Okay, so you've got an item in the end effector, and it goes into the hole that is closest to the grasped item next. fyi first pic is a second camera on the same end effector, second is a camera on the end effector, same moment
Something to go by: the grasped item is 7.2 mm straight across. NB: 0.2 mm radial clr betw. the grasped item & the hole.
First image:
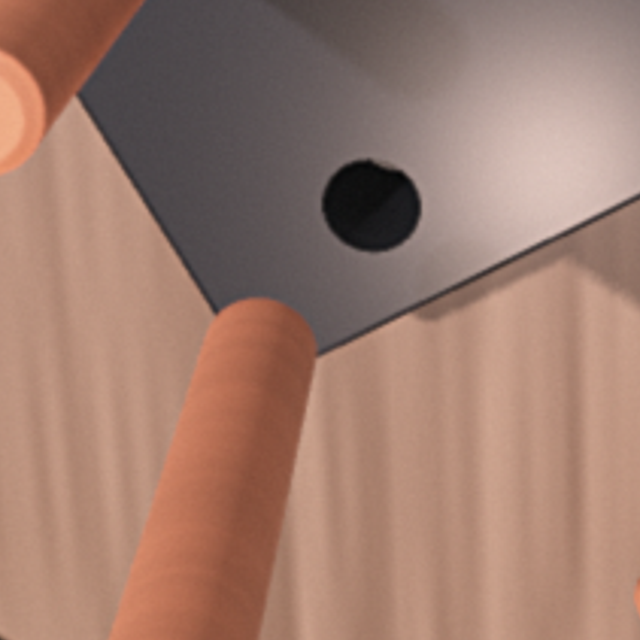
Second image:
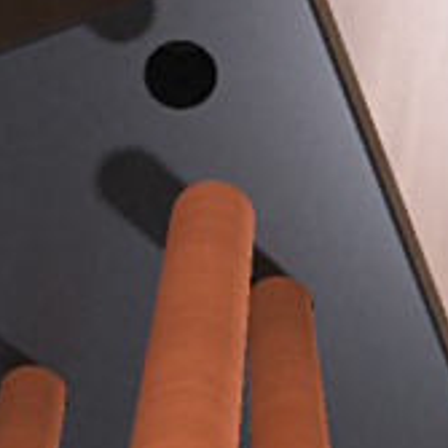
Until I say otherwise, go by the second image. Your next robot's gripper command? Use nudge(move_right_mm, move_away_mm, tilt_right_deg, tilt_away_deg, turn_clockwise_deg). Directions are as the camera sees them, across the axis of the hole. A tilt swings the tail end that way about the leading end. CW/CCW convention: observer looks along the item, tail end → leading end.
nudge(-3.2, -2.3, 3, 0, 0)

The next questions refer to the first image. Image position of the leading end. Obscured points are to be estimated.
[261, 345]

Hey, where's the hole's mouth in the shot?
[371, 206]

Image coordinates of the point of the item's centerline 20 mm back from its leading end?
[226, 482]

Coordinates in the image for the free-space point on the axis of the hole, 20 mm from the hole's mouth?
[338, 307]

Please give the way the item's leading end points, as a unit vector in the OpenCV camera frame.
[0.02, -0.37, 0.93]

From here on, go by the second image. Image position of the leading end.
[213, 214]

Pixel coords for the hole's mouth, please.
[180, 74]

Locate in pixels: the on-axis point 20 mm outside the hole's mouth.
[178, 144]

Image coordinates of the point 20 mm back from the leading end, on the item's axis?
[200, 317]

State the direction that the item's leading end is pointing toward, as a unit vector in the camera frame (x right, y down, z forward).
[-0.06, -0.37, 0.93]

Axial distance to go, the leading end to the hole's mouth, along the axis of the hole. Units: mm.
31.0 mm

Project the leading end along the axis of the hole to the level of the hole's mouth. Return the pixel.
[211, 96]

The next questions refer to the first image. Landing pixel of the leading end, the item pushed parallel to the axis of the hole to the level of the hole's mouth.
[325, 181]

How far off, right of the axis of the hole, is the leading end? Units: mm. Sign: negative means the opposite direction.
-3.9

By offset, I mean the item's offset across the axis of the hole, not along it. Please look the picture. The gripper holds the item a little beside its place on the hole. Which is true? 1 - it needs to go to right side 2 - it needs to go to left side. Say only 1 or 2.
1
